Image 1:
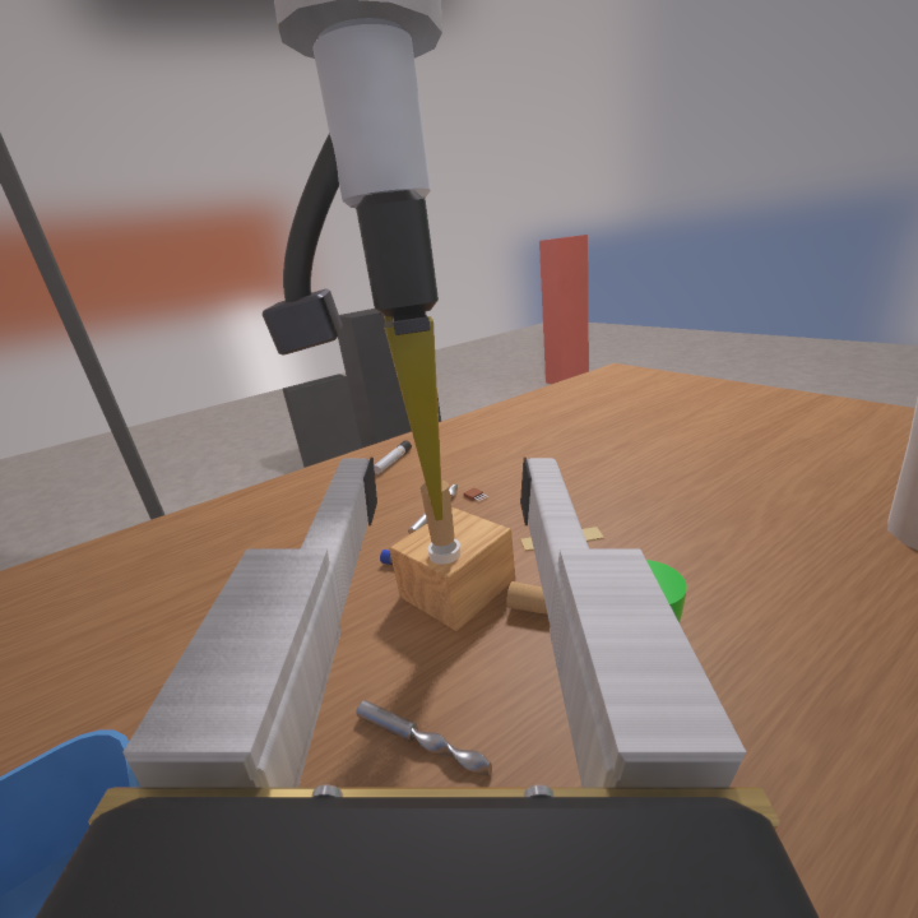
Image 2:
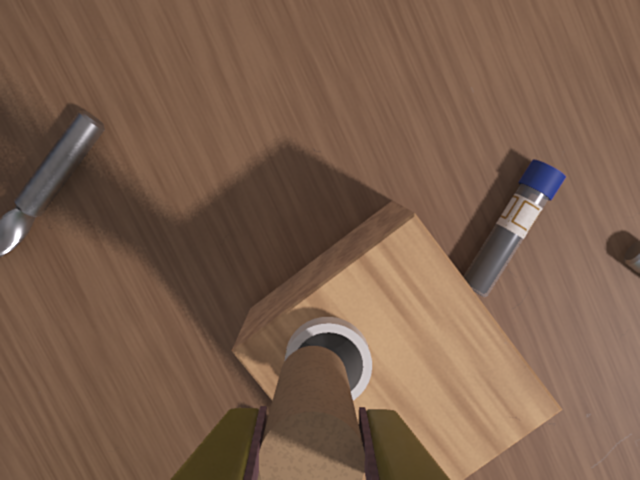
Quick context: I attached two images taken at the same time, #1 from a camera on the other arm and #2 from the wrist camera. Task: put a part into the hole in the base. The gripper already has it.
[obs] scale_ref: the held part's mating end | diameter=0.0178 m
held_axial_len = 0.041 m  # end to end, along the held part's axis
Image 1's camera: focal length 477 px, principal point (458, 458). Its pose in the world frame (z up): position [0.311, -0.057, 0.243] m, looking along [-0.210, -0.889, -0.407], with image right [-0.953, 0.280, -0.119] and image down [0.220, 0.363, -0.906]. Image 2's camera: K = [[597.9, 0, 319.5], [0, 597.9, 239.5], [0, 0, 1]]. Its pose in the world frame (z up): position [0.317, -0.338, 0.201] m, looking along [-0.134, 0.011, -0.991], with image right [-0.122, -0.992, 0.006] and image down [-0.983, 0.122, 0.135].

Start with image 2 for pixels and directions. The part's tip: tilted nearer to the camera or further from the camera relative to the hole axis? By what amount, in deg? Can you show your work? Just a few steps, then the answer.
Tip at (313, 378)
30 mm back along its center line: (312, 434)
If it were straight, that would be at (312, 434)
The difference has a component of 0.0 px nearer to the camera
At about 4.9 px/mm, that's 0.0 / 4.9 = 0.0 mm
Its back end leans asin(0.0 / 30) = 0° that way
Final answer: 0°
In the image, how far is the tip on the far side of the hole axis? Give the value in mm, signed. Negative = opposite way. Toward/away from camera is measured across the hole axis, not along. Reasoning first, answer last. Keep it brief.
Image 2: tip at (313, 378), hole at (328, 366)
Image 1: tip at (442, 539), hole at (443, 546)
Let g be the gap along the axis, d the offset away from image 2's camera, and s the offset to the right in image 2
s ≈ -3.8 mm
In image 2 it looks 2.6 mm out along the axis: 0.34 g + 0.94 d + 0.03 s = 2.6
In image 1 it looks 5.0 mm out along the axis: 0.83 g + 0.04 d + 0.56 s = 5.0
Solving: g = 8.6 mm, d = -0.2 mm
Final answer: -0.2
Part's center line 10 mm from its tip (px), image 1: (441, 526)
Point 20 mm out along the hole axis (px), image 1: (440, 522)
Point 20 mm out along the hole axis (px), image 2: (329, 396)
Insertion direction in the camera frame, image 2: [-0.01, -0.13, 0.99]
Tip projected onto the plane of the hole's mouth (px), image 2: (313, 366)
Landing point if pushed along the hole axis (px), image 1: (444, 549)
